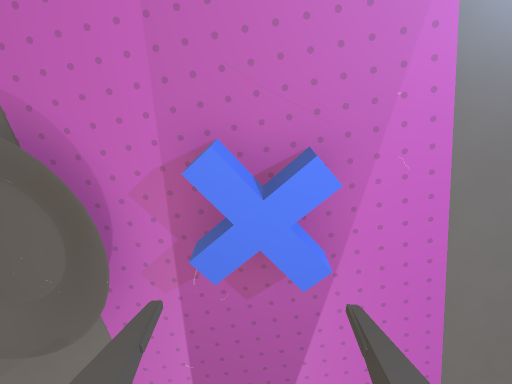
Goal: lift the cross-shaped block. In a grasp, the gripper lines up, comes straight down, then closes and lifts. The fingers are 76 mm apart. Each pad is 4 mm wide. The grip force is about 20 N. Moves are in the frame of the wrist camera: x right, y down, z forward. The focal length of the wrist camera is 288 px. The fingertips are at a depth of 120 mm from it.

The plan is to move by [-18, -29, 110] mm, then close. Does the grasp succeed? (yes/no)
no

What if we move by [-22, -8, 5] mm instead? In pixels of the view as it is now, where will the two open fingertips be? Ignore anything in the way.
[114, 281] and [290, 285]

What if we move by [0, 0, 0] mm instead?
[163, 302] and [345, 306]

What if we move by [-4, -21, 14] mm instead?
[164, 246] and [327, 249]

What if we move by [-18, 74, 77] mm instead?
[173, 367] and [284, 370]
